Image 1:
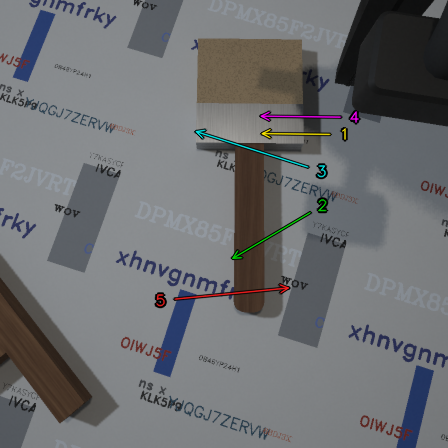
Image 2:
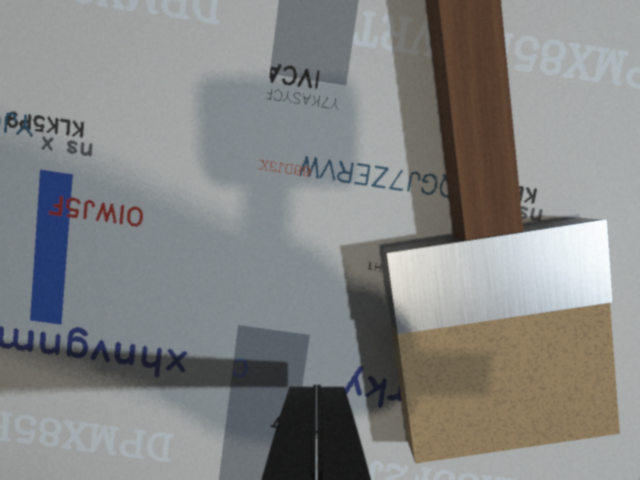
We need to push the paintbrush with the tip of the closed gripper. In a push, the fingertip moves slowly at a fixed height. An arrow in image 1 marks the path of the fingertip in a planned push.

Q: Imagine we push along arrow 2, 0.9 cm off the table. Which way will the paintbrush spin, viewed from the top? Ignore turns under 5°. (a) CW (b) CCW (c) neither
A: a
